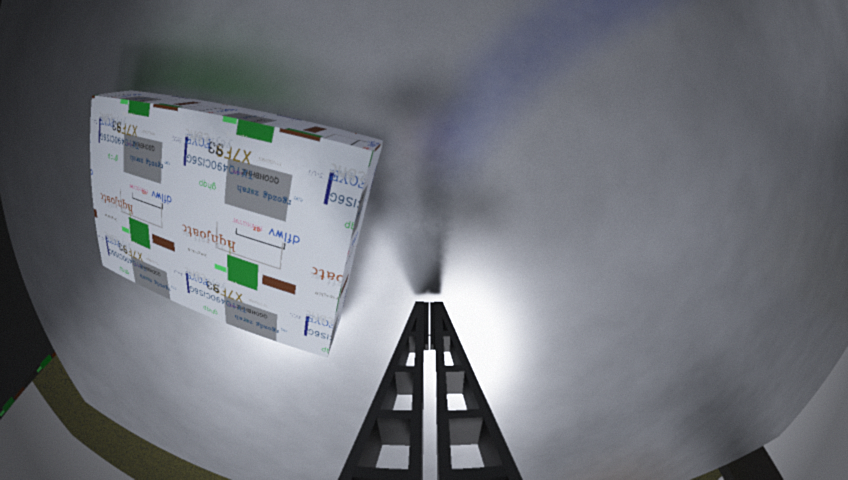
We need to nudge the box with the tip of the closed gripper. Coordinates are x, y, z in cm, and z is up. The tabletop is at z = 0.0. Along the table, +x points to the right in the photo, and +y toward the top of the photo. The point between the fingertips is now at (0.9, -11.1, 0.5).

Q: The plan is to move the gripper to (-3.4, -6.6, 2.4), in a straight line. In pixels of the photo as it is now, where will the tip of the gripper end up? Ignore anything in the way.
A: (308, 227)

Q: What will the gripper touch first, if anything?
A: The box
